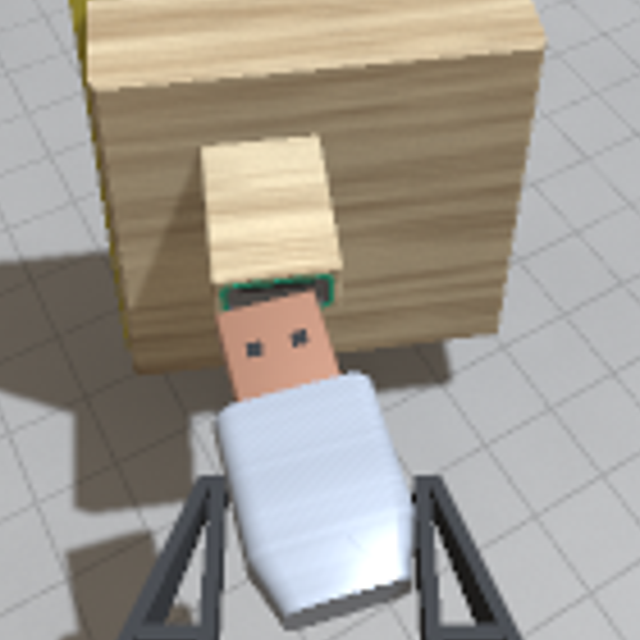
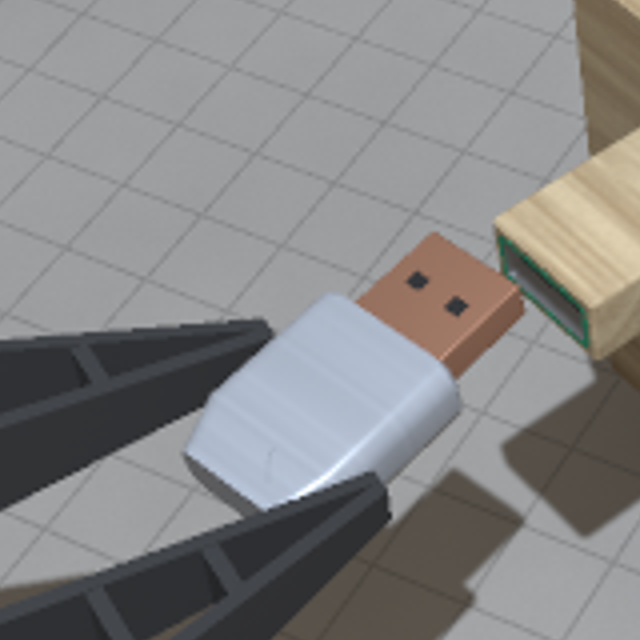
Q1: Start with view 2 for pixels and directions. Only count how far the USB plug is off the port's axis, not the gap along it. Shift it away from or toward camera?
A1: Away
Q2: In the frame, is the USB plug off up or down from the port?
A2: up
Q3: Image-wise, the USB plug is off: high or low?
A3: High
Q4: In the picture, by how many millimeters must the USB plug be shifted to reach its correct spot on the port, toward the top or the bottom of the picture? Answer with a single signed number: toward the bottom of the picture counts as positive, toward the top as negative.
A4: +5.1 mm
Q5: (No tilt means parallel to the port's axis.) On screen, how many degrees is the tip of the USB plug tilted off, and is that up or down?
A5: 10°, up
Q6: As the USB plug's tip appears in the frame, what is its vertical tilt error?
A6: Tip tilted up
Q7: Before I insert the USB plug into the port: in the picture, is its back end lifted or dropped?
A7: Dropped
